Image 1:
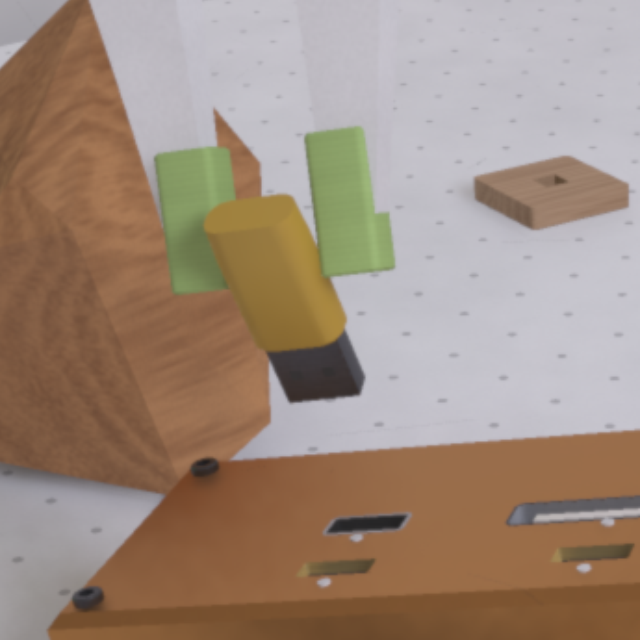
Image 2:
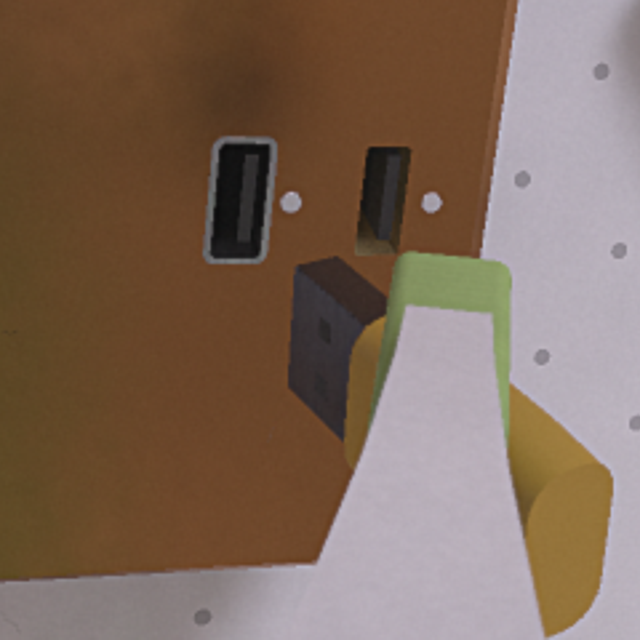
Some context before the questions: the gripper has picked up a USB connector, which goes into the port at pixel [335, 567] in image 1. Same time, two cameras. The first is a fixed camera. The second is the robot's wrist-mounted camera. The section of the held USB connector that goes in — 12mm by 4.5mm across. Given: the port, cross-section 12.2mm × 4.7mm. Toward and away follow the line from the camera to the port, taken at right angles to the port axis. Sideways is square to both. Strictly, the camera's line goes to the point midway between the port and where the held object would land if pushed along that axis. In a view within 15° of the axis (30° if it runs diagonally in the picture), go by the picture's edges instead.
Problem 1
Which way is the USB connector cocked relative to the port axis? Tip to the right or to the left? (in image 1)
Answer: right

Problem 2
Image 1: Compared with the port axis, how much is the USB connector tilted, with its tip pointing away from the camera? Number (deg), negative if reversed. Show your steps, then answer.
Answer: If it were straight, the USB connector would be seen about 70° from end-on
It's seen about 53° from end-on
Its rear end leans 70 - 53 = 17° nearer to the camera, so its tip points further from the camera
Answer: 17

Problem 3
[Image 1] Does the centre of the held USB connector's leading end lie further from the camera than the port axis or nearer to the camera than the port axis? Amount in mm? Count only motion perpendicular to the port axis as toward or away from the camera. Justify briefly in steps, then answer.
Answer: Image 1: tip at x=327, y=390, port at x=335, y=567
Image 2: tip at x=311, y=321, port at x=382, y=201
Let g be the gap along the axis, d the offset away from image 1's camera, and s the offset to the right in image 1
s ≈ 5.7 mm
In image 1 it looks 26.8 mm out along the axis: 0.91 g + 0.41 d = 26.8
In image 2 it looks -10.3 mm across the axis (right is positive): -0.99 d + 0.11 s = -10.3
Solving: g = 24.5 mm, d = 11.0 mm
Answer: 11.0 mm further

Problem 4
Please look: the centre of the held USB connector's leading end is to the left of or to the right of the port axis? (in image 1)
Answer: right

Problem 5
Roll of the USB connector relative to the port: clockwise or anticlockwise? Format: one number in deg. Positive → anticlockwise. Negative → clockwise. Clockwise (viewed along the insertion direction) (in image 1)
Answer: 3

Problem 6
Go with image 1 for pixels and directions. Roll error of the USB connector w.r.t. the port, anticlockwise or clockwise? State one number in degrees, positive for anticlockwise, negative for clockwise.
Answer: 3
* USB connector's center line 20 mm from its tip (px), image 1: x=284, y=292
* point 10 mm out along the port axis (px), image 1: x=320, y=510
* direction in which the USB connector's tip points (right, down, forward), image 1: [0.26, 0.69, 0.67]
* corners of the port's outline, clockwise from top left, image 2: x=367, y=146, x=412, y=147, x=397, y=255, x=353, y=255
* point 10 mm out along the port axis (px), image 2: x=406, y=246
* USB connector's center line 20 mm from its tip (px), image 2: x=442, y=440
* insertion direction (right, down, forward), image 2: [-0.23, -0.32, 0.92]
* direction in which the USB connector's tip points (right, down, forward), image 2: [-0.53, -0.30, 0.79]
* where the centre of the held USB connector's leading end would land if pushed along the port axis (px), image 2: x=264, y=198
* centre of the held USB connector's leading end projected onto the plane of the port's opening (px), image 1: x=363, y=531

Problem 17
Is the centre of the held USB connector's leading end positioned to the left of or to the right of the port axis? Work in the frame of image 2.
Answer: left

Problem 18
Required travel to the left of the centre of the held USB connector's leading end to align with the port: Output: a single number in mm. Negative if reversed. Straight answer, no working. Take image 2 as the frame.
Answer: -10.8
